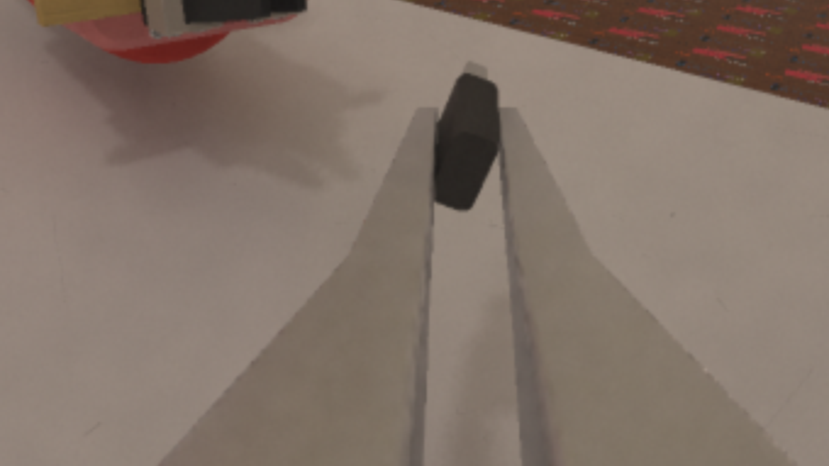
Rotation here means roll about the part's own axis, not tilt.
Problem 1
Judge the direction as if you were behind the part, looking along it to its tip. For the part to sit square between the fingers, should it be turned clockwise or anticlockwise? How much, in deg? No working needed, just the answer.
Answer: 22° anticlockwise

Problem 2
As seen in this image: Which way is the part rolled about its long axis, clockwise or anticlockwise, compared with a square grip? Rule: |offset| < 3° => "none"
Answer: clockwise
